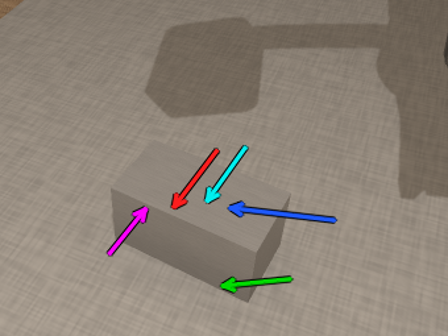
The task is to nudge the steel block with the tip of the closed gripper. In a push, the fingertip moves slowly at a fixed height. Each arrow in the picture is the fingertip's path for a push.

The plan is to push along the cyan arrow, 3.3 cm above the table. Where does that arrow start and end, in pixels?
From [245, 147] to [207, 200]

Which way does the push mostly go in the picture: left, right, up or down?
down

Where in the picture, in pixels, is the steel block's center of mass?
[198, 217]

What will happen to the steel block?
It slides along with almost no turn.
